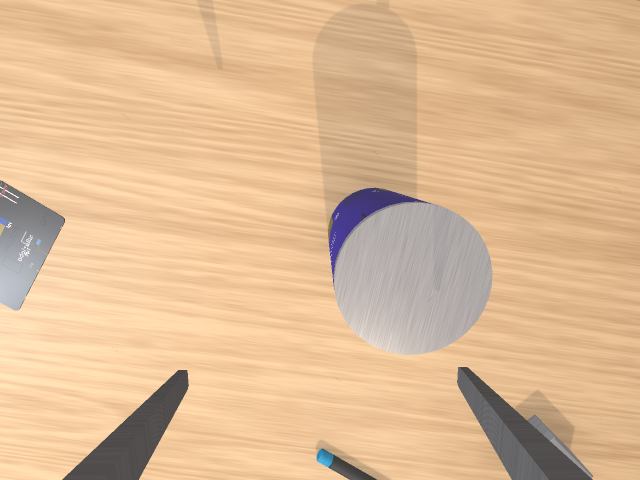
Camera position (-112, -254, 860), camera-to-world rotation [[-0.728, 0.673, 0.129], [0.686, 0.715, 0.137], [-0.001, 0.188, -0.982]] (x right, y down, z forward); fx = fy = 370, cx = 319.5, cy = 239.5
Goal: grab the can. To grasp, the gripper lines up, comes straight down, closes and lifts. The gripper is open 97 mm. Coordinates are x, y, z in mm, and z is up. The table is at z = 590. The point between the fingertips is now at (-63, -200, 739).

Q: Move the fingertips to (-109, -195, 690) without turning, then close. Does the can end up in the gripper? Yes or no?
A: Yes
